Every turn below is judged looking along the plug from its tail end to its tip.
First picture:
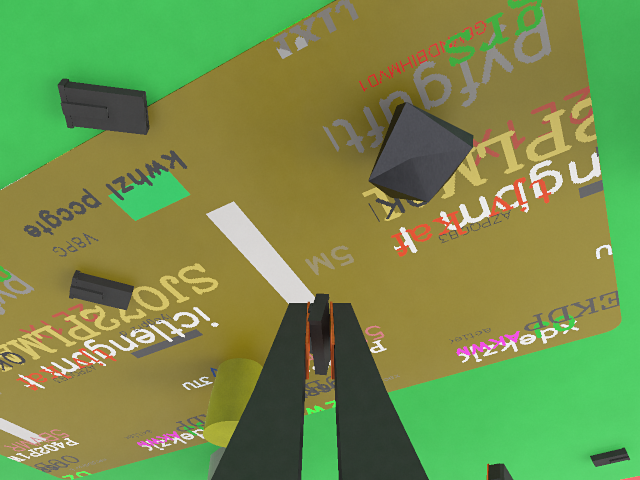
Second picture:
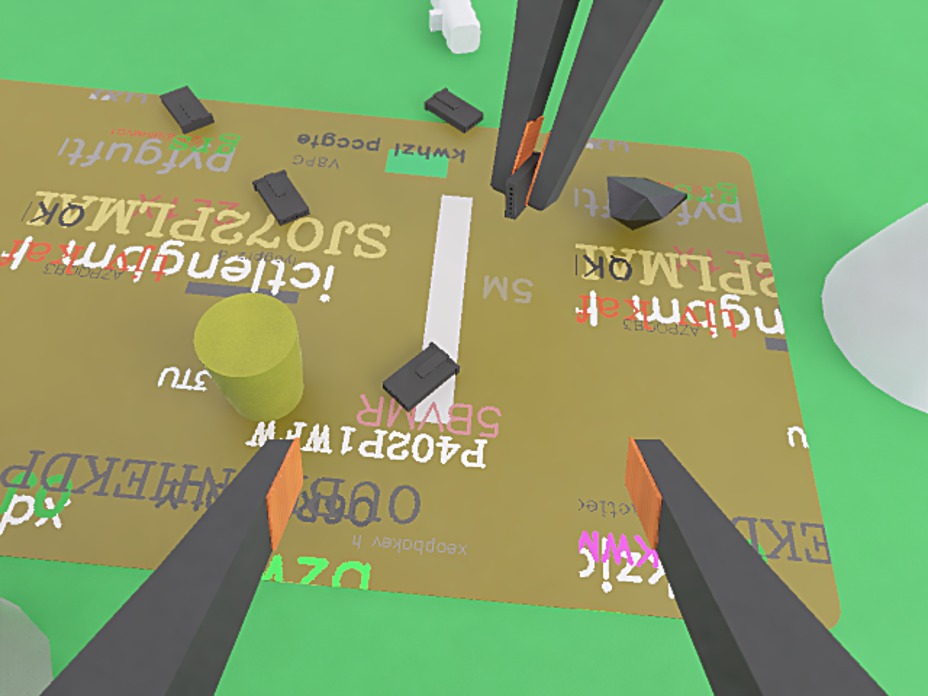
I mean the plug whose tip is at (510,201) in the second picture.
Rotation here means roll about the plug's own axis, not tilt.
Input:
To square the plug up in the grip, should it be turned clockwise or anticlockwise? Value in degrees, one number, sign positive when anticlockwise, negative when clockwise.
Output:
10.9
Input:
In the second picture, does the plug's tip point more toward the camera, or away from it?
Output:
toward
